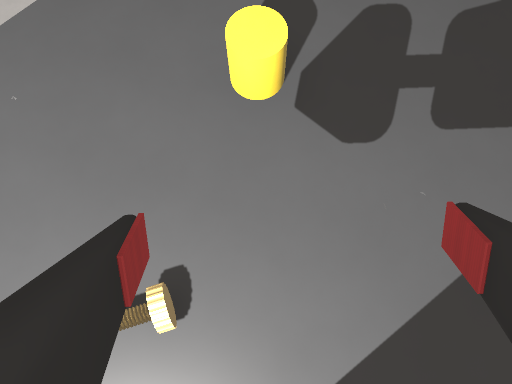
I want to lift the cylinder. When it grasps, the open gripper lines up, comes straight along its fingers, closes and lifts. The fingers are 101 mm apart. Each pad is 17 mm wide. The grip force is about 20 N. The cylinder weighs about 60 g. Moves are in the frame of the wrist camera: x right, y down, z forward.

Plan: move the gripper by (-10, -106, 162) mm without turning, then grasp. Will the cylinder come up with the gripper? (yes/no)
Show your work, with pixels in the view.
Open fingertips: (186, 57) and (335, 52)
Their height above the table: 30 mm
Way in: clear.
The fingers overlap it by 29 mm from their tips.
Width at the pads: 39 mm
Once gripped, the pads press on it head-on.
Weight: about 60 g
Center of mass: (256, 55)
The pads can hold that.
Answer: yes

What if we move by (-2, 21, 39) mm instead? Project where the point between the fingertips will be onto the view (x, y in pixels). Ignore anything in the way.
(282, 271)

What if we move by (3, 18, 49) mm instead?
(293, 261)

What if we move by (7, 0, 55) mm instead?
(301, 220)

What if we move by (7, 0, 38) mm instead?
(304, 222)
